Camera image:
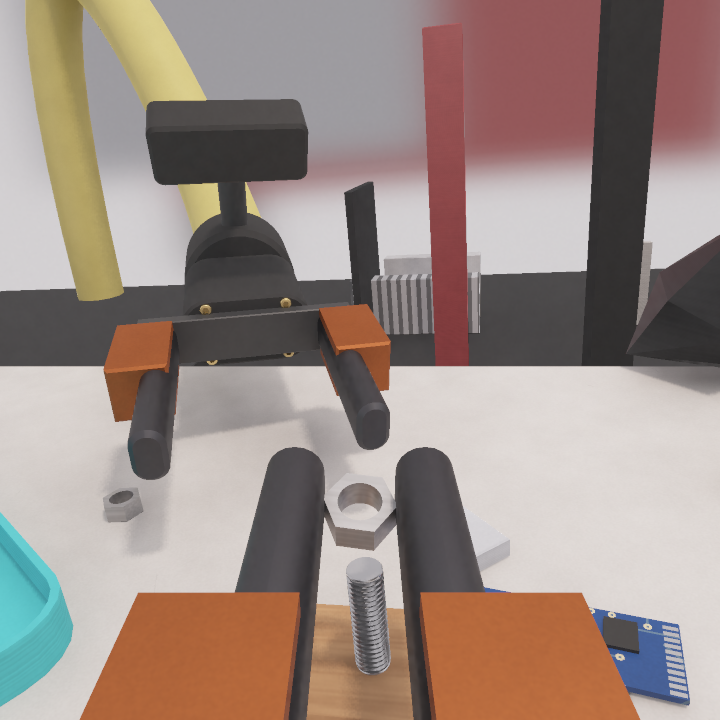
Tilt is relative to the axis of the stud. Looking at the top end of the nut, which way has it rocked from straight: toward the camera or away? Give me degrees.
Toward the camera, 20°
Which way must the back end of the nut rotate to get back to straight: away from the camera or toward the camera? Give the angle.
Away from the camera, 20°
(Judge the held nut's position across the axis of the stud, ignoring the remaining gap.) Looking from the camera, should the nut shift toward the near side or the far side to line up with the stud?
Near side
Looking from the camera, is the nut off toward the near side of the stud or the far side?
Far side
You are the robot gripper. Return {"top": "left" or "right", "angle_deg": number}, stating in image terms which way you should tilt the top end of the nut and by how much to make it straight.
{"top": "left", "angle_deg": 3}
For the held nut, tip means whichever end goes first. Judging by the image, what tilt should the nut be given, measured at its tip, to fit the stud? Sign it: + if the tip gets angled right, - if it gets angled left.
3°
